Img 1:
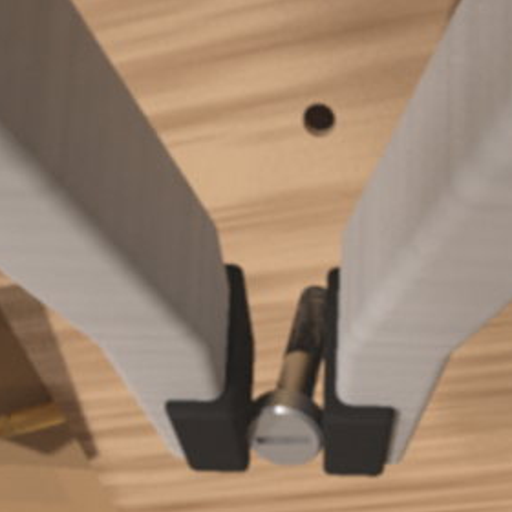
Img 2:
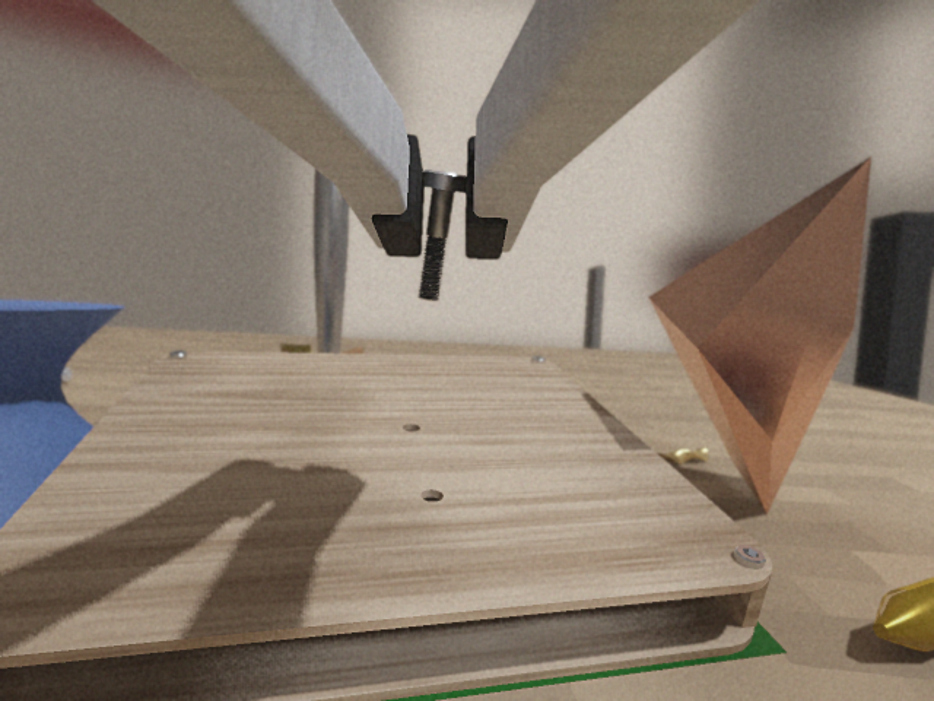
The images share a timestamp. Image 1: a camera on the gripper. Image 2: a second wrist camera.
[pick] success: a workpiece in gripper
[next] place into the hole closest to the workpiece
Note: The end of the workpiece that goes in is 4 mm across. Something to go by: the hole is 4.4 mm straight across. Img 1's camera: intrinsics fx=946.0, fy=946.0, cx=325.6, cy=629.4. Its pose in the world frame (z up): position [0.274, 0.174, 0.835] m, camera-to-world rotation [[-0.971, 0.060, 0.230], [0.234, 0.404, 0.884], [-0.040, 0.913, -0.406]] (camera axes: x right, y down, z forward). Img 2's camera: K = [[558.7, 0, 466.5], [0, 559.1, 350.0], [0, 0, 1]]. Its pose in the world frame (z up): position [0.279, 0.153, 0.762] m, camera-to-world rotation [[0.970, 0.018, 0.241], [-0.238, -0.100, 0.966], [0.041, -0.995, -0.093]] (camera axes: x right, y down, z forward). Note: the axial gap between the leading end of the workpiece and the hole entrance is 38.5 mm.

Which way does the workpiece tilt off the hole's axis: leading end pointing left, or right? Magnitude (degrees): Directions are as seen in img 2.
4 degrees left

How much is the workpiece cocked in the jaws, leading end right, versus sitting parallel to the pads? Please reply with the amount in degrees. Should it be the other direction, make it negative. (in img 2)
-7

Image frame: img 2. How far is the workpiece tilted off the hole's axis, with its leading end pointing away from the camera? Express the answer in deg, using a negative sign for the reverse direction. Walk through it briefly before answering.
If it were straight, the workpiece would be seen about 78° from end-on
It's seen about 79° from end-on
Its back end leans 79 - 78 = 1° away from the camera, so its leading end points towards the camera
Answer: -1
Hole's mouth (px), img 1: (319, 120)
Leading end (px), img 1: (317, 300)
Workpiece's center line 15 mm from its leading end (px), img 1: (293, 396)
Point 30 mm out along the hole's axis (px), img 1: (294, 253)
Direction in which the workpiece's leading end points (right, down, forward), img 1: [0.15, -0.82, 0.55]
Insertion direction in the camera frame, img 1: [0.09, -0.81, 0.58]
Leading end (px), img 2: (428, 299)
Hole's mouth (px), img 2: (432, 495)
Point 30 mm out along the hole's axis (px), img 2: (444, 347)
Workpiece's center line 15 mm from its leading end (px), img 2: (440, 210)
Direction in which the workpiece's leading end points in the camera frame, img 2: [-0.15, 0.95, 0.26]
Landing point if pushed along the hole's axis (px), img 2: (414, 494)
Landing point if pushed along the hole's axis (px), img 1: (345, 120)
